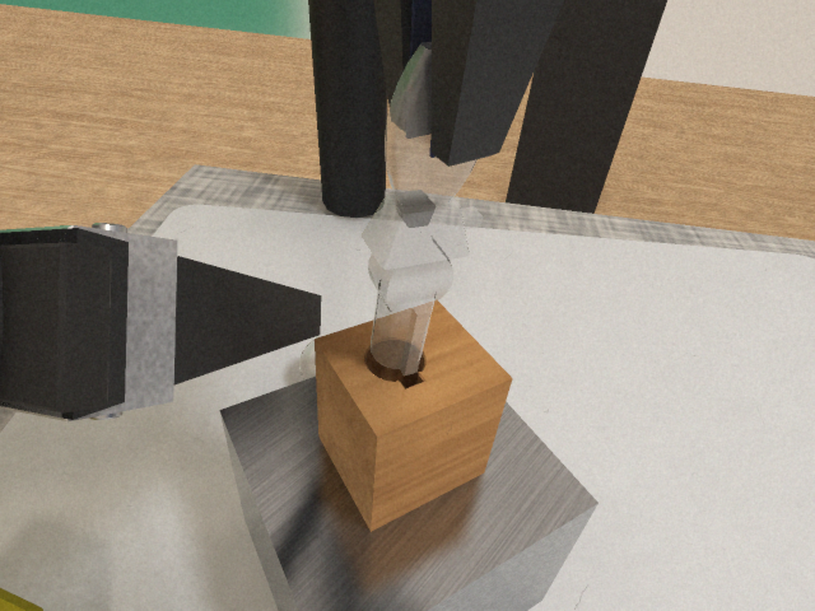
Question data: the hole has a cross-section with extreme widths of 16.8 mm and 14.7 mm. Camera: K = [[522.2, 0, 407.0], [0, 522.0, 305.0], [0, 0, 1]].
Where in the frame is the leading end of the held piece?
(395,350)
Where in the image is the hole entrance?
(395,358)
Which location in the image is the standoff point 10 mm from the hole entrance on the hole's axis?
(397,328)
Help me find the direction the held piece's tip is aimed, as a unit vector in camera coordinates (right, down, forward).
[-0.14, 0.74, 0.66]
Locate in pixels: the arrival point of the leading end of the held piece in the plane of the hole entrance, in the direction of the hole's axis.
(395,358)
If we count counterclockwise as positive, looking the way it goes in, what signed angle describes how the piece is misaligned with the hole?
-6°
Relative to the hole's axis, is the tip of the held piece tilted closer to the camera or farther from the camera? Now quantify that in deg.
2° farther
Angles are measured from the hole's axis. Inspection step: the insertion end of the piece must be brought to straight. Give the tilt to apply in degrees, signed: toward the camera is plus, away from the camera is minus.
2°
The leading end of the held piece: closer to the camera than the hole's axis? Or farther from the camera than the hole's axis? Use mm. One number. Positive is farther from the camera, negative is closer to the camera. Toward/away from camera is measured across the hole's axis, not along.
-0.1
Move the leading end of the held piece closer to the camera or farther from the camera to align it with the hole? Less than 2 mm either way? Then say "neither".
neither
